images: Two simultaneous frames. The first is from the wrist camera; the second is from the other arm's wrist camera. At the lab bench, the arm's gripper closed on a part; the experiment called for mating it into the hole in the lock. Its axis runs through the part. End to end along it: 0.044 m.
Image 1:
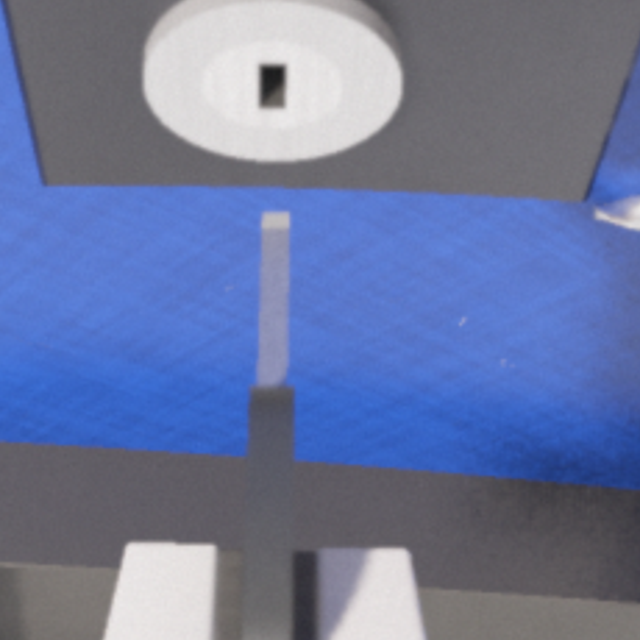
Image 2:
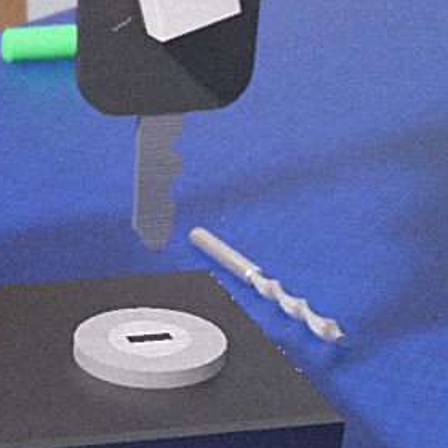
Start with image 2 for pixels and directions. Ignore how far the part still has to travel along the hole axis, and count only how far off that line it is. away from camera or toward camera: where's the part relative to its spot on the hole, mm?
away from camera, 0.6 mm
